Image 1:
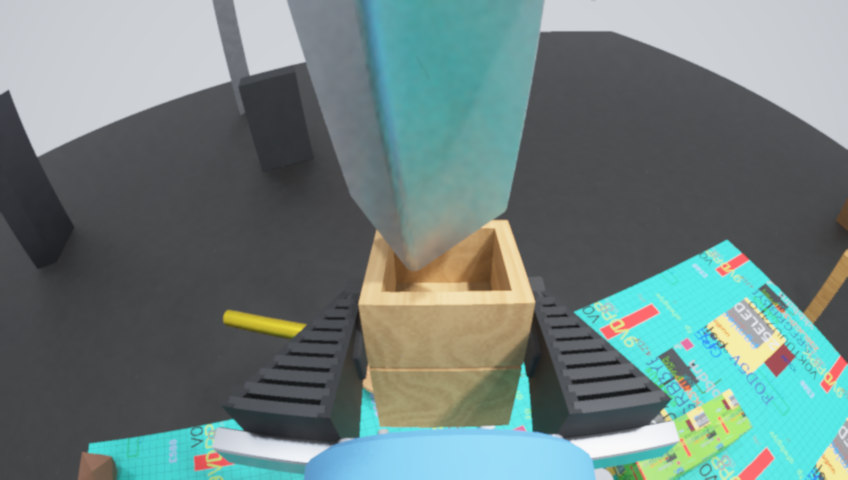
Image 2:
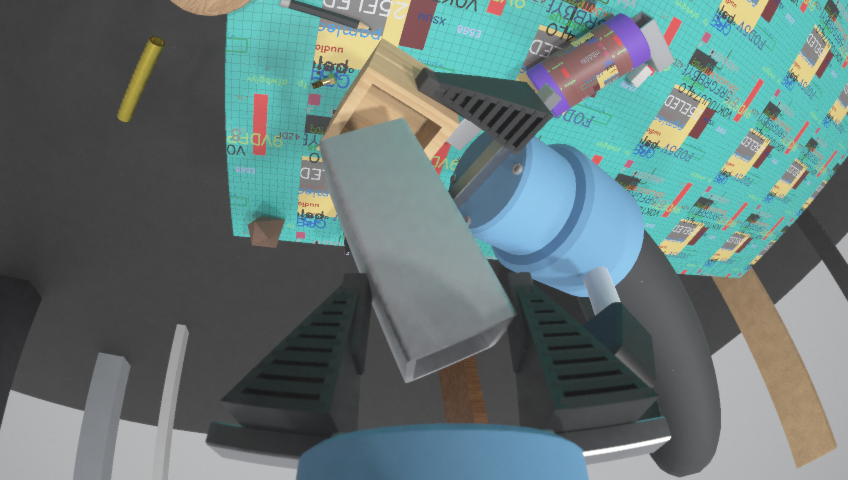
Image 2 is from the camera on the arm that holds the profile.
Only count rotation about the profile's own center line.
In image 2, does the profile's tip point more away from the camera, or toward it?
away
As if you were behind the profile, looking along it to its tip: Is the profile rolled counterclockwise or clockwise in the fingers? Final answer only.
clockwise
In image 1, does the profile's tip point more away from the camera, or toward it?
away
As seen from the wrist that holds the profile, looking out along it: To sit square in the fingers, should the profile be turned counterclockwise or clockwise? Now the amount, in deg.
counterclockwise, 4°
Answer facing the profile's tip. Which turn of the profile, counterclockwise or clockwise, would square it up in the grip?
clockwise
